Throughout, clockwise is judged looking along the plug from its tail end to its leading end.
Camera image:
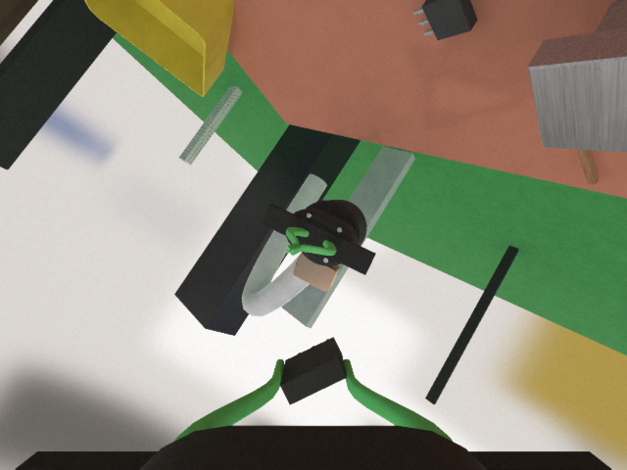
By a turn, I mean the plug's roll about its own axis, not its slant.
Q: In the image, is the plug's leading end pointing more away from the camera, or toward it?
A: away
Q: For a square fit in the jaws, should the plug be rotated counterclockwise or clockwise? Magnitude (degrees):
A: clockwise, 26 degrees
